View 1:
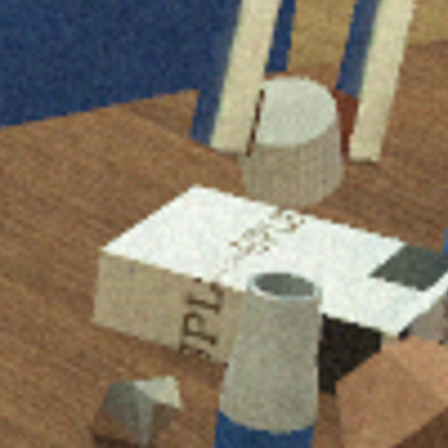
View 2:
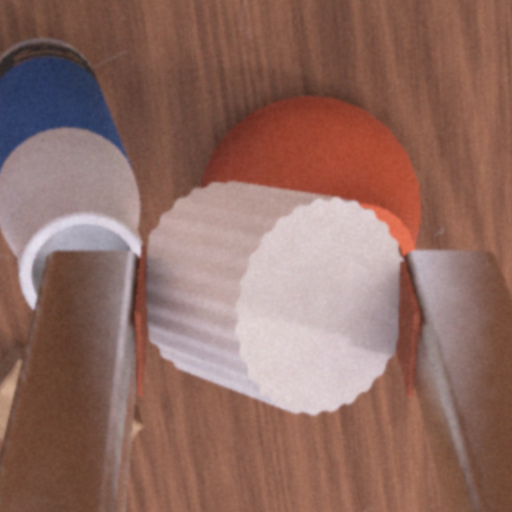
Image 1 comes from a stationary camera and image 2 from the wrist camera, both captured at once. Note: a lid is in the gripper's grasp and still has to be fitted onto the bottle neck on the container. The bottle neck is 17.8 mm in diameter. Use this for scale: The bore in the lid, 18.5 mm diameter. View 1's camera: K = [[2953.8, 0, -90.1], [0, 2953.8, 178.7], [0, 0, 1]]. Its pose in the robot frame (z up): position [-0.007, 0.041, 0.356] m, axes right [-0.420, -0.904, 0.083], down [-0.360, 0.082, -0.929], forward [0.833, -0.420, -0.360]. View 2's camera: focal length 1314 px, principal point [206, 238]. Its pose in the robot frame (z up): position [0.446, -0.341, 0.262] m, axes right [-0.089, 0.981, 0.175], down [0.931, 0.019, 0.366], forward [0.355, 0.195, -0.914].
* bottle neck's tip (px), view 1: [284, 285]
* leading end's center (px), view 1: [292, 173]
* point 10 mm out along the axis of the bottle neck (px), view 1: [290, 245]
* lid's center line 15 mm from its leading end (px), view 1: [286, 123]
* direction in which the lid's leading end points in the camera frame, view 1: [0.17, 0.72, 0.67]
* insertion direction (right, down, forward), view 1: [-0.08, 0.93, 0.36]
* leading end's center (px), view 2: [221, 279]
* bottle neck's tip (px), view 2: [84, 273]
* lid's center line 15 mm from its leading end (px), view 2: [303, 301]
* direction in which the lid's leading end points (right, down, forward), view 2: [-0.55, -0.12, 0.83]
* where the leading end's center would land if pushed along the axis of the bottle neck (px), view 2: [175, 180]
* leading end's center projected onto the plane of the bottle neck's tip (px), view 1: [273, 314]
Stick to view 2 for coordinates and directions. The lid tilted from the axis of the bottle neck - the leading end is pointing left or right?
left
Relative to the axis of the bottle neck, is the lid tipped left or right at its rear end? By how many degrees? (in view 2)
right, 25.9 degrees
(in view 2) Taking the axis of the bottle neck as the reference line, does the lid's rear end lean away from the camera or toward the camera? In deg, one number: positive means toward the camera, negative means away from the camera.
4.7
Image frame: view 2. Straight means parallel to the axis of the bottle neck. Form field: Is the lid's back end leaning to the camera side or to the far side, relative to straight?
The back end leans 4.7° to the camera side.
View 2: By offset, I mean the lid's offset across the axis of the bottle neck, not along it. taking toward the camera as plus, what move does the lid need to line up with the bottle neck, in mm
-8.6 mm
